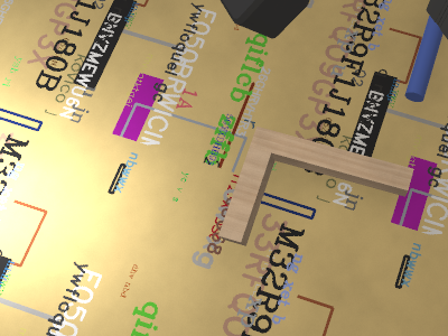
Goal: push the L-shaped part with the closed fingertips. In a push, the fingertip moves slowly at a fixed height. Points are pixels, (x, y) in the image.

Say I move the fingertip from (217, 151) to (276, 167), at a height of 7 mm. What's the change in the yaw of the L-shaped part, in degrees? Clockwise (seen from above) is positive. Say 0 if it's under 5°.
0
